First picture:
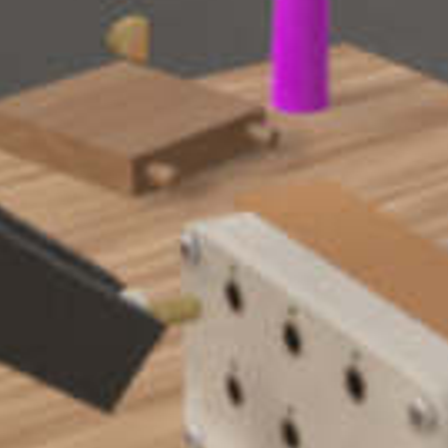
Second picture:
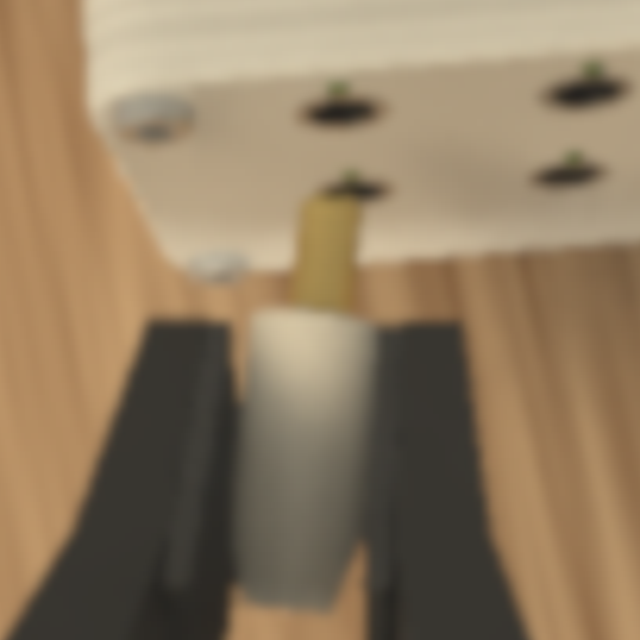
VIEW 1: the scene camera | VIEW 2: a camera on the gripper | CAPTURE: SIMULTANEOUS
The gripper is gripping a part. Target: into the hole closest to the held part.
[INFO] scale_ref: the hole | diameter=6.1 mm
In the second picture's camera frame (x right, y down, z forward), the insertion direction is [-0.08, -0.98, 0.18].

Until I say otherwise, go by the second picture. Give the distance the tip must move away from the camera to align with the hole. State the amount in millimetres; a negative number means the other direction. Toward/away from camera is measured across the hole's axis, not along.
-1.0
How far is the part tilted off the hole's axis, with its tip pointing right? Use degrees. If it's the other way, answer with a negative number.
10
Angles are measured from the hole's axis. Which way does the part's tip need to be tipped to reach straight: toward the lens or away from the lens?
Away from the lens, by 5°.
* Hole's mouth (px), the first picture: [234, 296]
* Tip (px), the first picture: [198, 306]
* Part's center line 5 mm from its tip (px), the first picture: [174, 312]
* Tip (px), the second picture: [332, 198]
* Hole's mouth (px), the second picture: [342, 112]
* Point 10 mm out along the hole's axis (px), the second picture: [350, 224]
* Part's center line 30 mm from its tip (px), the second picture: [294, 549]
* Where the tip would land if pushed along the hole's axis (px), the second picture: [326, 118]
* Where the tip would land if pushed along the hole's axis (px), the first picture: [230, 298]
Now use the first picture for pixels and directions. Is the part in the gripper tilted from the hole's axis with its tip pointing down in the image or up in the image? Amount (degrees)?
Down, 1 deg
